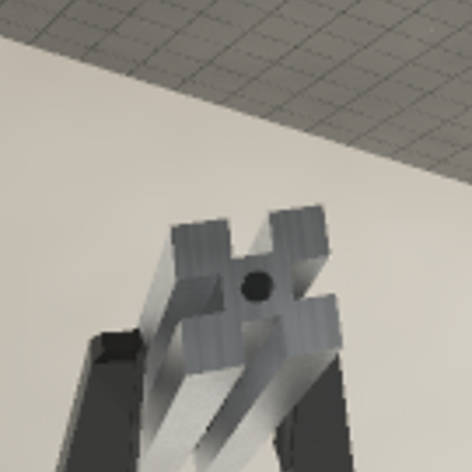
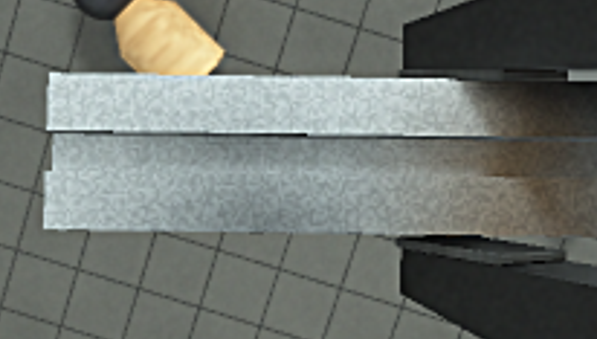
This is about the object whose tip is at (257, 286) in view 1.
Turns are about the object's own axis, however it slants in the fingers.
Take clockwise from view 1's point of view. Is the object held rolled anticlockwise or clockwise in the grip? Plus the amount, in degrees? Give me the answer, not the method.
7° anticlockwise
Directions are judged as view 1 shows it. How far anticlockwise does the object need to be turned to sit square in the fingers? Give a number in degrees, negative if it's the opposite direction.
-7
